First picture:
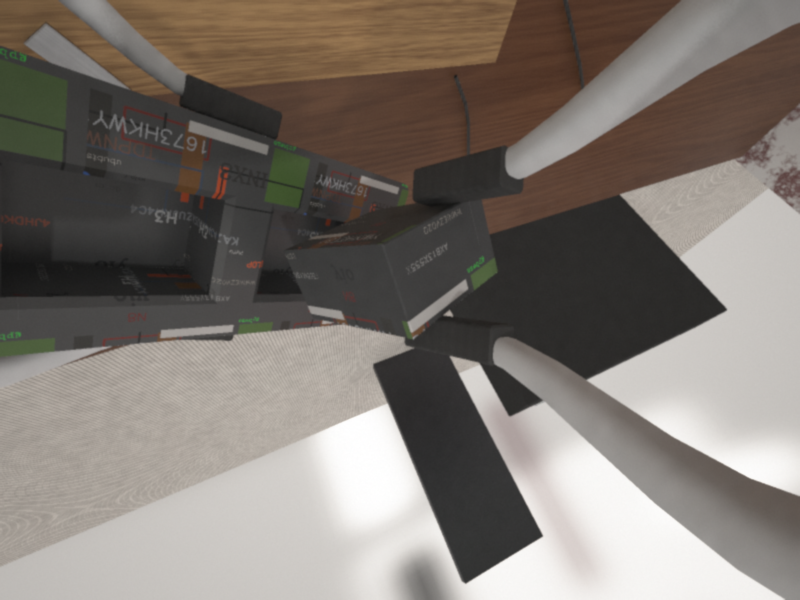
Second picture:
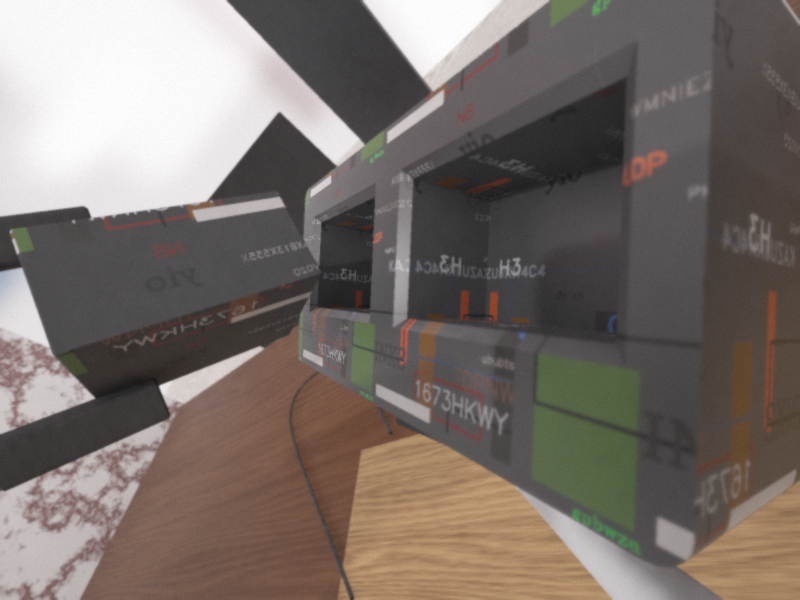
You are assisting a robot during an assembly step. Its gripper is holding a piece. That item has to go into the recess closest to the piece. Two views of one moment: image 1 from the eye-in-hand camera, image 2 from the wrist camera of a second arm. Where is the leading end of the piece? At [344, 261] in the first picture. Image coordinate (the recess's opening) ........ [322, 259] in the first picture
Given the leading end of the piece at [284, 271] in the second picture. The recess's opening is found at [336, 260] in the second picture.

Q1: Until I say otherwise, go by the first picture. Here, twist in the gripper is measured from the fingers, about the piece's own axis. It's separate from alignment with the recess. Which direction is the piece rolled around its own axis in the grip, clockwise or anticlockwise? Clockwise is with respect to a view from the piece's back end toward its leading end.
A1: Anticlockwise

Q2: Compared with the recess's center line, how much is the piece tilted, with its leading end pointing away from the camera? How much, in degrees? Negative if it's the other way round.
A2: 14

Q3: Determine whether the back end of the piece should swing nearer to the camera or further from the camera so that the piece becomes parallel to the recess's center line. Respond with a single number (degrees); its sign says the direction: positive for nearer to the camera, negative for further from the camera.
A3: -14

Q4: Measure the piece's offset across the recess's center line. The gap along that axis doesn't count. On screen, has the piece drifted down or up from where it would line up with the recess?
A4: Up

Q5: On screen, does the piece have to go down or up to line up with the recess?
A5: Down

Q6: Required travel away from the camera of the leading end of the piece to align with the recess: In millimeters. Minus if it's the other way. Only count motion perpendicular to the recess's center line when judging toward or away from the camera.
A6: 4.6

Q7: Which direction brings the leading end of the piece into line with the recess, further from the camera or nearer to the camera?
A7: Further

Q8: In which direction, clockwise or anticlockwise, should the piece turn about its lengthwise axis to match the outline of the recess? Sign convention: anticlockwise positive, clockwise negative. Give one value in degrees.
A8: -28

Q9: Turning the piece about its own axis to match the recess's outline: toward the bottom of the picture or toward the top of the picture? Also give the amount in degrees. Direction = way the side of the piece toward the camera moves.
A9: Up, 28 degrees

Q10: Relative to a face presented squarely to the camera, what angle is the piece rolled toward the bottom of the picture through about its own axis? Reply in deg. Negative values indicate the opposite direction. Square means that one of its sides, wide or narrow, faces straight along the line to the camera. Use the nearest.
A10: 23
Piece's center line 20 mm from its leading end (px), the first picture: [384, 261]
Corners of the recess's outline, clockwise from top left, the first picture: [277, 210], [374, 228], [355, 295], [259, 297]
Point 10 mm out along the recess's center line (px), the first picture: [339, 269]
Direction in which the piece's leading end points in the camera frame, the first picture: [-0.68, -0.06, 0.73]
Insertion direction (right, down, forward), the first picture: [-0.70, -0.40, 0.59]
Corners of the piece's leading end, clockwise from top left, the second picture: [277, 190], [322, 272], [290, 334], [257, 270]
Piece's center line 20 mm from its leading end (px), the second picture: [201, 295]
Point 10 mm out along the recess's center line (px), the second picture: [301, 256]
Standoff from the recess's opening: 15.0 mm
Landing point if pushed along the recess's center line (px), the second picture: [339, 275]
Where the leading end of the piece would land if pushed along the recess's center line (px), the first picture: [317, 246]

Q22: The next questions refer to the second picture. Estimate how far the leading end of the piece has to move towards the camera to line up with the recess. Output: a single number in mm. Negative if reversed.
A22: -3.6

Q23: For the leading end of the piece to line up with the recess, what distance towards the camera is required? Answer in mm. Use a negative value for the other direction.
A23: -3.6

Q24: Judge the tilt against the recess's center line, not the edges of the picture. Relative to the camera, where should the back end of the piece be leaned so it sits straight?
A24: Away from the camera

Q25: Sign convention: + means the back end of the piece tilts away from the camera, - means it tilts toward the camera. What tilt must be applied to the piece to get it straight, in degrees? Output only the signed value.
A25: +9

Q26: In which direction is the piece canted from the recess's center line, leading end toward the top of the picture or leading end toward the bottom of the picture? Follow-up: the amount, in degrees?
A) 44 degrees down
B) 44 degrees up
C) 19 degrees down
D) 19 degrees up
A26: D

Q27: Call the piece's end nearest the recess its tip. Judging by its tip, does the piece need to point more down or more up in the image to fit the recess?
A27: down
